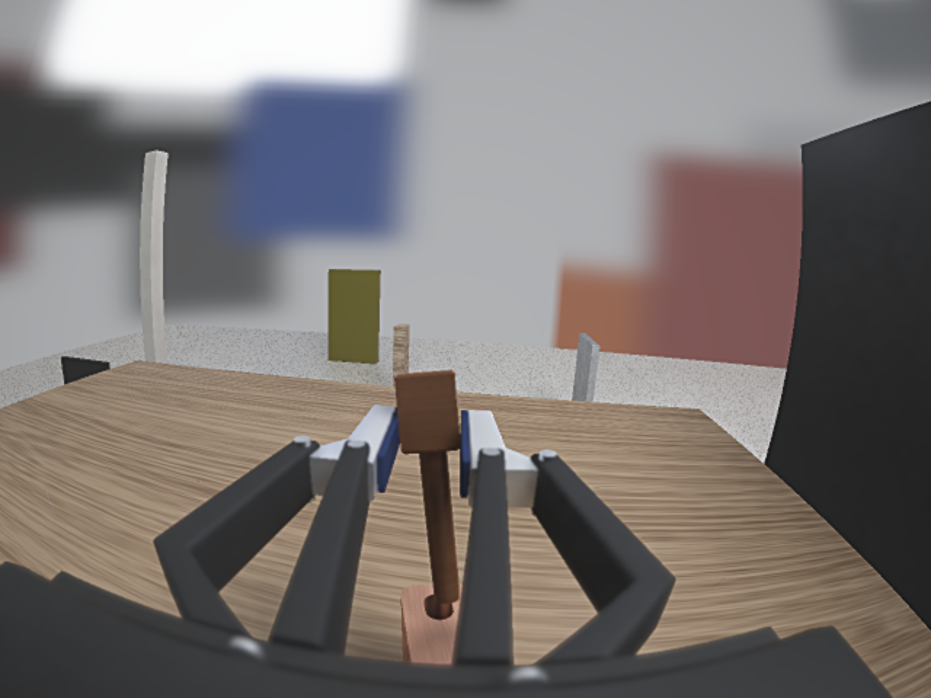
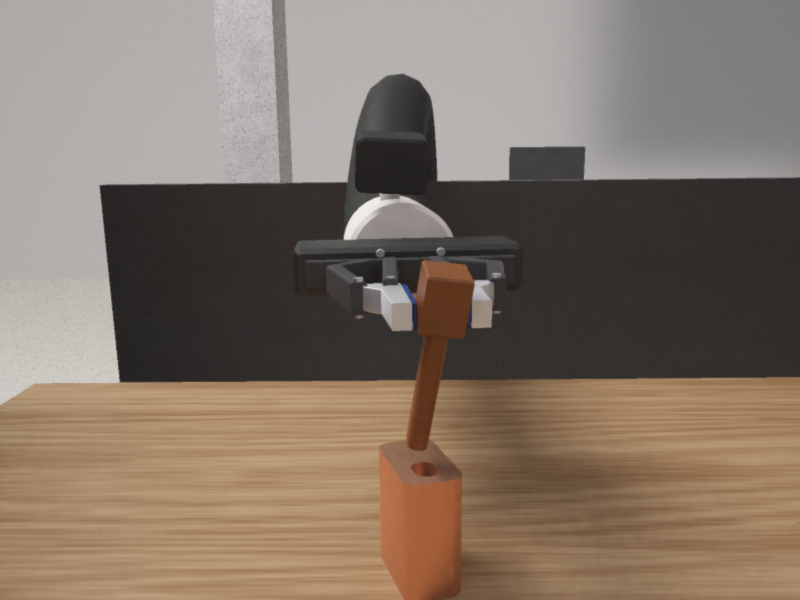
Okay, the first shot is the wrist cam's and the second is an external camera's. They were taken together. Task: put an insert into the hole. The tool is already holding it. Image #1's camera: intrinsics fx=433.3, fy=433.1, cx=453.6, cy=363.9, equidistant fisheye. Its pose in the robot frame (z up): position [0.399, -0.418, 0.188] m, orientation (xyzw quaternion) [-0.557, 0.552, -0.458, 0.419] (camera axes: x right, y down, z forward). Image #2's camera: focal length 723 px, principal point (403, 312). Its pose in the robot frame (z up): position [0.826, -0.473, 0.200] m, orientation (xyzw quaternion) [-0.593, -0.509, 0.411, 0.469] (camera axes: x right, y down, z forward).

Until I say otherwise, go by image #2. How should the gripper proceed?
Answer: Swing the insert's top 9° left and 12° to the far side, pivoting on its lower end. Twist it 12° counterclockwise, as seen from its top. Shift the insert 0.0037 m right and 0.0041 m to the near side. Then push it straight in.
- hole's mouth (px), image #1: (438, 606)
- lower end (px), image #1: (447, 594)
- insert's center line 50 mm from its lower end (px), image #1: (434, 471)
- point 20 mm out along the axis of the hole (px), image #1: (440, 570)
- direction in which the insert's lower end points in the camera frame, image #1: [0.08, 1.00, 0.01]
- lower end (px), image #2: (416, 442)
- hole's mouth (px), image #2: (424, 469)
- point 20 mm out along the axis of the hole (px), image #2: (424, 427)
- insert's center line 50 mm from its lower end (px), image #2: (434, 345)
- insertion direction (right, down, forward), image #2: [0.01, 0.97, 0.22]
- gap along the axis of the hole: 0.0114 m
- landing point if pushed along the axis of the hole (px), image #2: (416, 465)
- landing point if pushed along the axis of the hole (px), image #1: (446, 614)
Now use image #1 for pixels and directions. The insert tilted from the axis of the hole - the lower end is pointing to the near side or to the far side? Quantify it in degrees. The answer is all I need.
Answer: near side, 13°
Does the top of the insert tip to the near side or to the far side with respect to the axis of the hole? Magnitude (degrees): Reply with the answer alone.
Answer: far side, 13°
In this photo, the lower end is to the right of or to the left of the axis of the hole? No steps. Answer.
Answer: right
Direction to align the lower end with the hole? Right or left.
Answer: left
